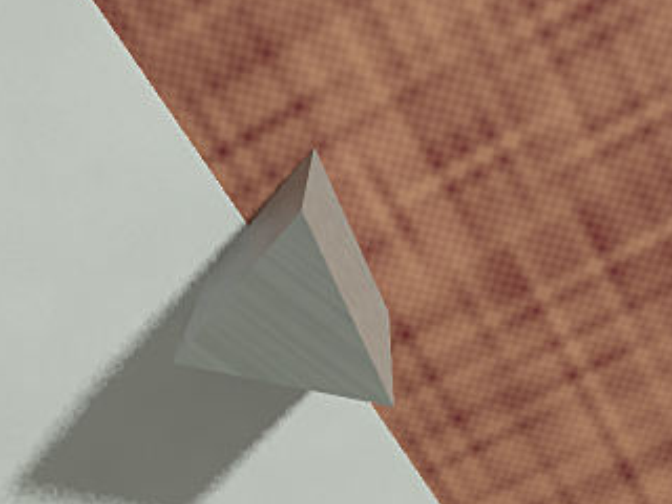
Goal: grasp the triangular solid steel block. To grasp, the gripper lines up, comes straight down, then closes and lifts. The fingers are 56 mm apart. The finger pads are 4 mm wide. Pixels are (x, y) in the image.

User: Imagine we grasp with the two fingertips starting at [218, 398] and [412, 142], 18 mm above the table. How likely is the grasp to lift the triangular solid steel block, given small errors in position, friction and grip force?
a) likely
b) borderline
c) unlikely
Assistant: b
